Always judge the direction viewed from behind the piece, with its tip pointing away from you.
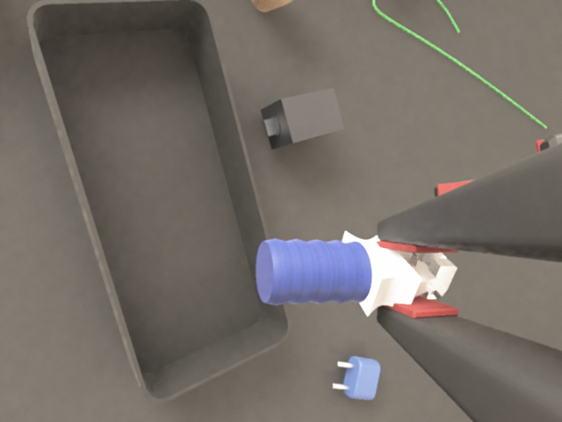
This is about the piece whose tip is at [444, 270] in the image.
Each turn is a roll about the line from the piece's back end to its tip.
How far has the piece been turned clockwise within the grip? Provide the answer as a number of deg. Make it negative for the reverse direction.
29.4
